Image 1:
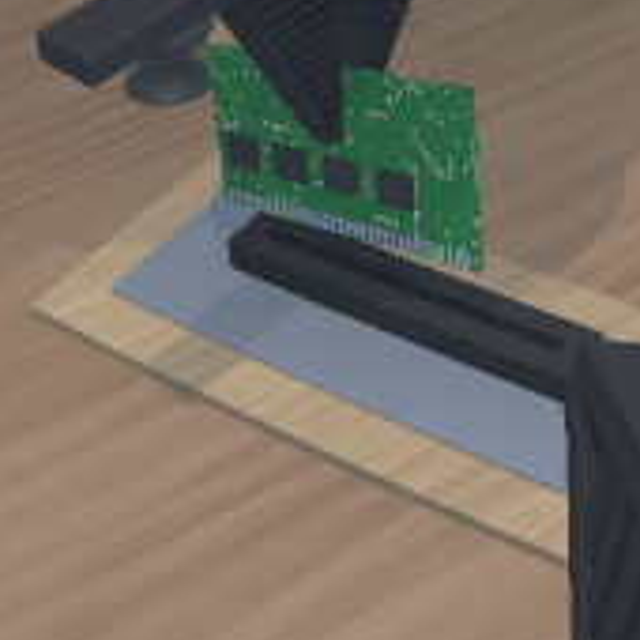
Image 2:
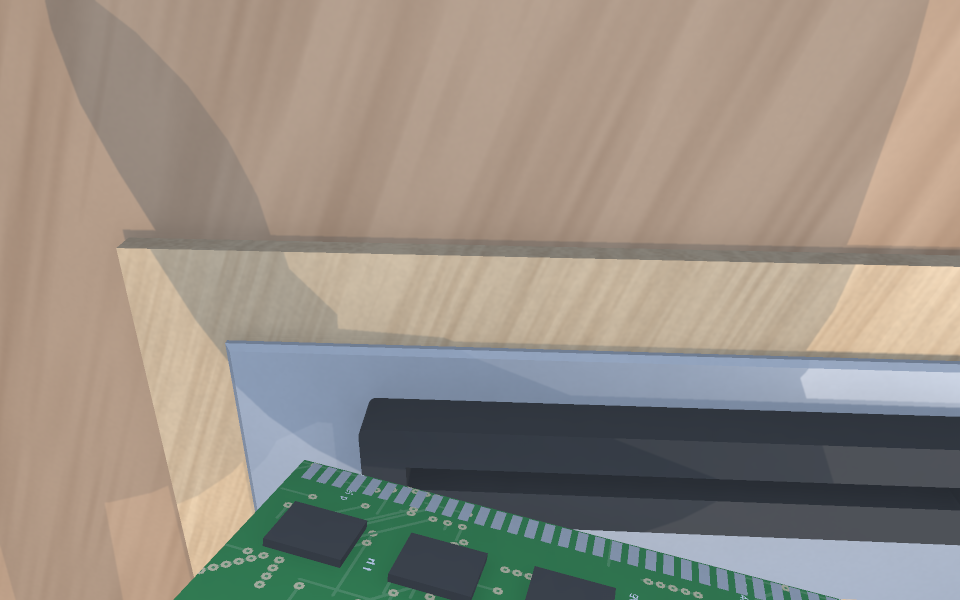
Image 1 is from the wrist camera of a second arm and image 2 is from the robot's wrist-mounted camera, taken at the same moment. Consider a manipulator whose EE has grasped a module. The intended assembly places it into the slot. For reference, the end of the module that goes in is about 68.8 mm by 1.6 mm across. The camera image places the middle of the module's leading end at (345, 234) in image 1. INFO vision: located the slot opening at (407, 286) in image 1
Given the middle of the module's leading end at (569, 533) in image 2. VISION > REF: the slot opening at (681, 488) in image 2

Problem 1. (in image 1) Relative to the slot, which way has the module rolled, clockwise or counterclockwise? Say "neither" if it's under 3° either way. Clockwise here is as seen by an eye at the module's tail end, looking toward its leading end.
Clockwise
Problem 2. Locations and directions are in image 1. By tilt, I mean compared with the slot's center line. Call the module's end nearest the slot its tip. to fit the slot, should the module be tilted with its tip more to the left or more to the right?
left
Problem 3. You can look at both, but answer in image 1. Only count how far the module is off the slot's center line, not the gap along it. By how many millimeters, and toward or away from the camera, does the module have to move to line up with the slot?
7.7 mm toward the camera.
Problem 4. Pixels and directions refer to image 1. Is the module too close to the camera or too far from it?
Too far
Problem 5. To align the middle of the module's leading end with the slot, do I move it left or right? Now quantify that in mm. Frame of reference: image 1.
12.4 mm right
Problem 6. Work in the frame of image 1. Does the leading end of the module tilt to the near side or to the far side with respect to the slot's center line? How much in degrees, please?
14.1° to the near side
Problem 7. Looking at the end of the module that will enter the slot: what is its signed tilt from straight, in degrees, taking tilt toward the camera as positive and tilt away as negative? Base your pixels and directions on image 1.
14.1°
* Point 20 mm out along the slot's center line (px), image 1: (406, 210)
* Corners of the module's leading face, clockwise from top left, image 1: (230, 203), (235, 200), (478, 269), (473, 272)
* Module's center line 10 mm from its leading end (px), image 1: (340, 189)
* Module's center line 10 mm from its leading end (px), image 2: (557, 586)
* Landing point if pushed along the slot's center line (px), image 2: (566, 487)
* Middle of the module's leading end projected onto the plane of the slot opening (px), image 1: (346, 264)
